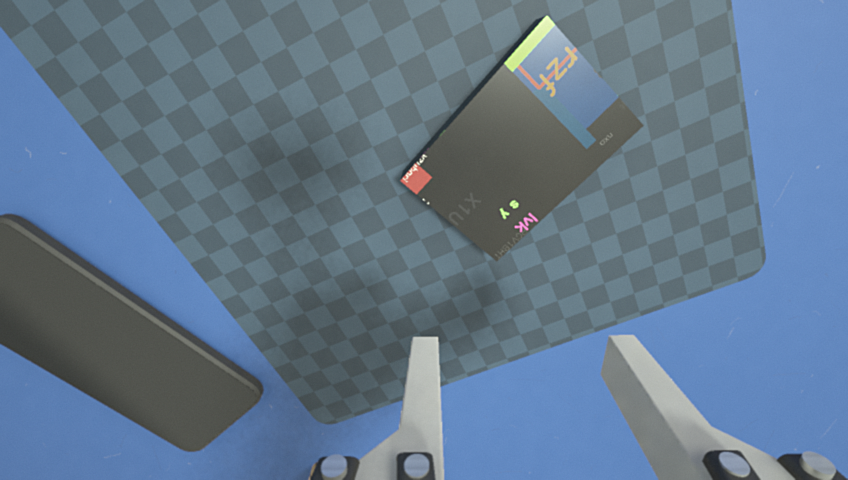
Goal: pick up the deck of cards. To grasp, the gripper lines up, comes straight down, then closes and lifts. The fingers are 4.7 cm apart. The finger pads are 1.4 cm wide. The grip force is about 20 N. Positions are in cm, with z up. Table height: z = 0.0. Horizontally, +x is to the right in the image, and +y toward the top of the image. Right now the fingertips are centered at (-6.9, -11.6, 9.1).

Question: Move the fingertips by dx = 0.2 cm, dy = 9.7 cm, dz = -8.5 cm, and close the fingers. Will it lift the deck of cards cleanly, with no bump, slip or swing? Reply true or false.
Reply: false

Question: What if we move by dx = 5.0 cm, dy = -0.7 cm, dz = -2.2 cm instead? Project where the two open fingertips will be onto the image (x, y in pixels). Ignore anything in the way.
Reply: (581, 330) and (720, 328)

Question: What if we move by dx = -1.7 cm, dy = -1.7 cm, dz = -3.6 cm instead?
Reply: (391, 328) and (514, 327)

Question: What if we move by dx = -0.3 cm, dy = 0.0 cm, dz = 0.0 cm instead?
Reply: (426, 357) and (592, 355)

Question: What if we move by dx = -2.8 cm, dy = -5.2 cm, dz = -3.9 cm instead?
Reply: (368, 391) and (479, 390)
